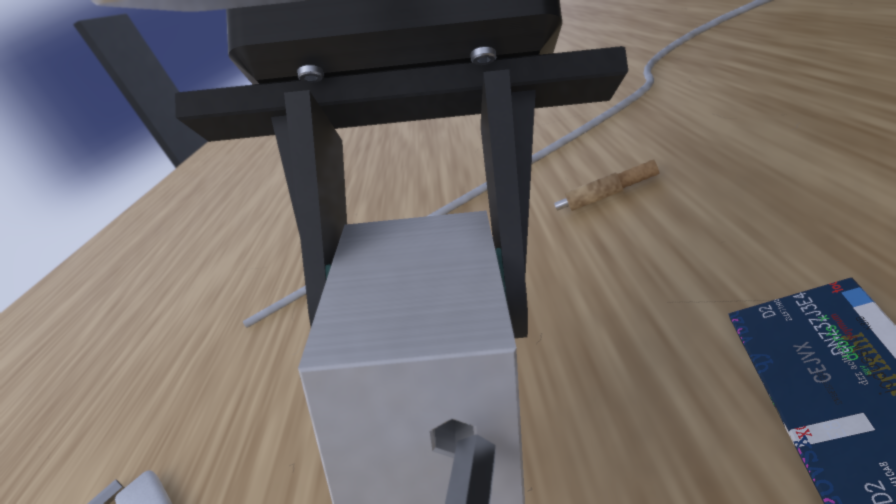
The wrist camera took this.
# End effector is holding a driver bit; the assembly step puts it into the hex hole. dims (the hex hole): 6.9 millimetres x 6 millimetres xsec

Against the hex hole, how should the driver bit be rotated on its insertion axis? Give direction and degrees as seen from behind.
Anticlockwise 5.8°

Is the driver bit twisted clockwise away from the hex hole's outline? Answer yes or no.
Yes

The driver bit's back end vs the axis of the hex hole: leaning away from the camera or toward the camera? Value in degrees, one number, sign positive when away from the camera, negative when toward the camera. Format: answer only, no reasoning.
-4.1

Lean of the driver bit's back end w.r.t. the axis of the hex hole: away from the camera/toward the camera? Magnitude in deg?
toward, 4.1°

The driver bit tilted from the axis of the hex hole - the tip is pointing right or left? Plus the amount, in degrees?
right, 9.7°

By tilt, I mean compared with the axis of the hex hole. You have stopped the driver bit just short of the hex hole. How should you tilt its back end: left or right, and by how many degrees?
Right, 9.7°

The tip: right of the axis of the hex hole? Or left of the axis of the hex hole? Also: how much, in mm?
right, 3.1 mm

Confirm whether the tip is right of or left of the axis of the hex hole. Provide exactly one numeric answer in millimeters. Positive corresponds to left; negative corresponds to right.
-3.1
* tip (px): [476, 450]
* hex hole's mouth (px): [454, 439]
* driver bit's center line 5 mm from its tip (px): [472, 474]
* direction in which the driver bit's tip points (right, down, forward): [0.15, -0.38, 0.91]
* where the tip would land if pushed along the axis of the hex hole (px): [475, 437]
